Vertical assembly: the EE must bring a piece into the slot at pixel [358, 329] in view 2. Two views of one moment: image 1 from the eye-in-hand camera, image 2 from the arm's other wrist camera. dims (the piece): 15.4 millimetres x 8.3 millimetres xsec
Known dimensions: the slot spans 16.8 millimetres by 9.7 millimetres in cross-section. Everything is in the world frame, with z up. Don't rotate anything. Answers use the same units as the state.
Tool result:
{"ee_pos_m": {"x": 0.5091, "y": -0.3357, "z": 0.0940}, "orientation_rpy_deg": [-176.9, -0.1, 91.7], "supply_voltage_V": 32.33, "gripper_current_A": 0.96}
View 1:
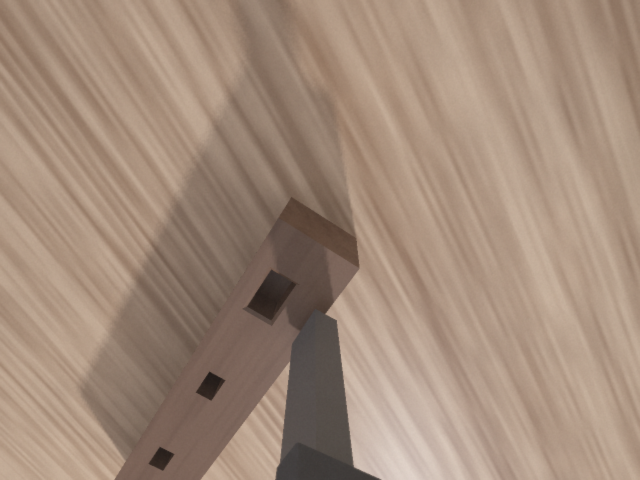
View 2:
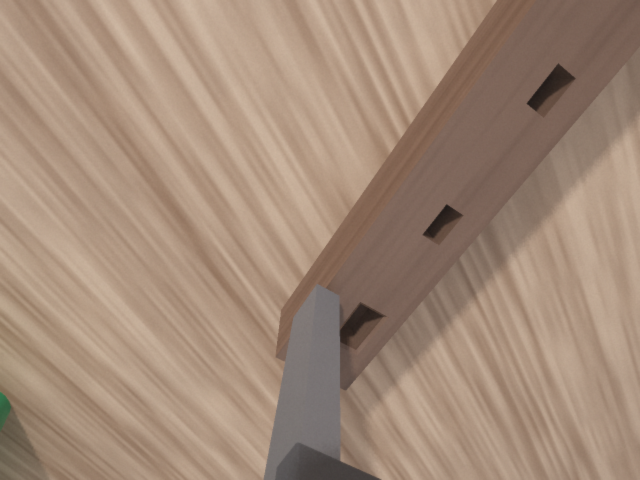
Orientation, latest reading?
[-176.9, -0.1, 91.7]

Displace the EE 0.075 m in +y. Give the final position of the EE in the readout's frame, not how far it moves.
{"x": 0.5091, "y": -0.2607, "z": 0.0940}

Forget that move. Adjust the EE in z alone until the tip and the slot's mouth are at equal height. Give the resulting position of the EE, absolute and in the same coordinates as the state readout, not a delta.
{"x": 0.5091, "y": -0.3357, "z": 0.0922}
